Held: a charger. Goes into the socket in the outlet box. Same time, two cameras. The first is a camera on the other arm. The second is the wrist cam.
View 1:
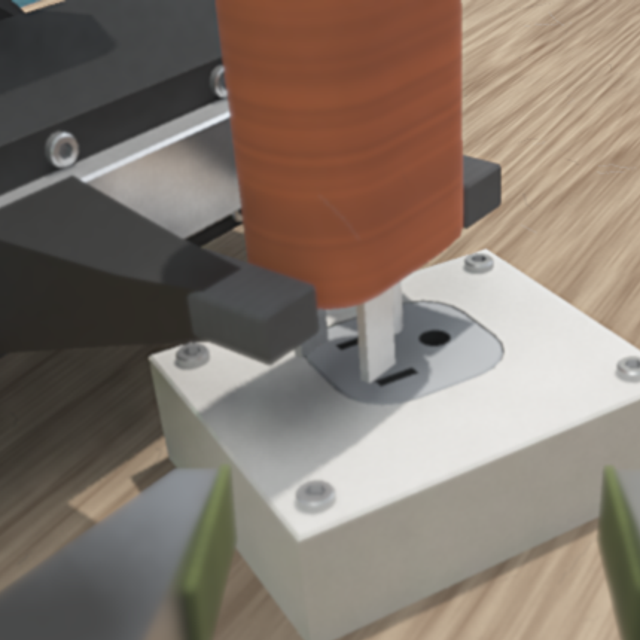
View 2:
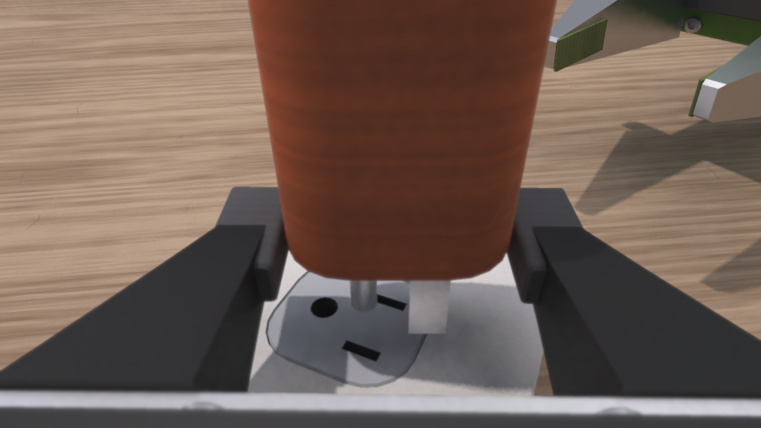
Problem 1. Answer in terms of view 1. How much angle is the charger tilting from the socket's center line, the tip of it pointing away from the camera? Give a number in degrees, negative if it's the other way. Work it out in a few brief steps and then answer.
Tip at (365, 346)
50 mm back along its center line: (344, 15)
If it were straight, that would be at (341, 15)
The difference has a component of 0.2 px further from the camera
At about 2.21 px/mm, that's 0.2 / 2.21 = 0.1 mm
Its top leans asin(0.1 / 50) = 0° that way
So: 0
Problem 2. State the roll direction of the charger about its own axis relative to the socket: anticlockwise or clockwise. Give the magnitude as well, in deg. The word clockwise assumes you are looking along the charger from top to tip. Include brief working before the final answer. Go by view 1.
Across its tip, its midline runs from (329, 333) to (402, 359)
Matched to the socket, that would run from (343, 326) to (388, 367)
So it's rolled about 23° anticlockwise
So: anticlockwise, 23°
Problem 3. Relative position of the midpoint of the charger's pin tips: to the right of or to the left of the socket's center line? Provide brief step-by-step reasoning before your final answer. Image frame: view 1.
Tip at (365, 346), socket at (403, 349)
Gap along the axis ≈ 4.6 mm
Pushed straight in, it lands at (367, 371)
Its miss has a component of 38.1 px to the left
Scale that way ≈ 6.33 px/mm
Offset = 38.1 / 6.33 = 6.0 mm
So: left
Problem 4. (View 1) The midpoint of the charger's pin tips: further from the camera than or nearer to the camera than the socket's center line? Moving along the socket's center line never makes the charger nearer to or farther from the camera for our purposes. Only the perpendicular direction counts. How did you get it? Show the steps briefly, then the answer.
View 1: tip at (365, 346), socket at (403, 349)
View 2: tip at (396, 304), socket at (351, 316)
Let g be the gap along the axis, d the offset away from view 1's camera, and s the offset to the right in view 1
s ≈ -6.0 mm
In view 1 it looks 0.7 mm out along the axis: 0.85 g + 0.53 d + 0.01 s = 0.7
In view 2 it looks 8.3 mm across the axis (right is positive): -0.84 d - 0.54 s = 8.3
Solving: g = 4.7 mm, d = -6.0 mm
So: nearer
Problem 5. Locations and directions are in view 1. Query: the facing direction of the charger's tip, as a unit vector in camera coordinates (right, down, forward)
[0.01, 0.83, 0.56]
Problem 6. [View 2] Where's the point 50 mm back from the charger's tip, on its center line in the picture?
(400, 23)
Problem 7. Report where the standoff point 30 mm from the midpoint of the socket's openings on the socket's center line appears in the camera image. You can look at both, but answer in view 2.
(343, 186)
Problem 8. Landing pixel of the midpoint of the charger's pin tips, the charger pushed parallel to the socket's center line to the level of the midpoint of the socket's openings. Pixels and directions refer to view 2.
(395, 320)
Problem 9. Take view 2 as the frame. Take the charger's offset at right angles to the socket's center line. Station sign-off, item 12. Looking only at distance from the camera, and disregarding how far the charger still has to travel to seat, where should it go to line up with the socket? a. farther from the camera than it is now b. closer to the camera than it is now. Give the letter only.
a
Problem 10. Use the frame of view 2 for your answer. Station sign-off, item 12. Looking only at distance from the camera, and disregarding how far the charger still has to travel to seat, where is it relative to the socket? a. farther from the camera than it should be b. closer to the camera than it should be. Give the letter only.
b
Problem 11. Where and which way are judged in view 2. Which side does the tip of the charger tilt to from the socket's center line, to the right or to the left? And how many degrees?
0°
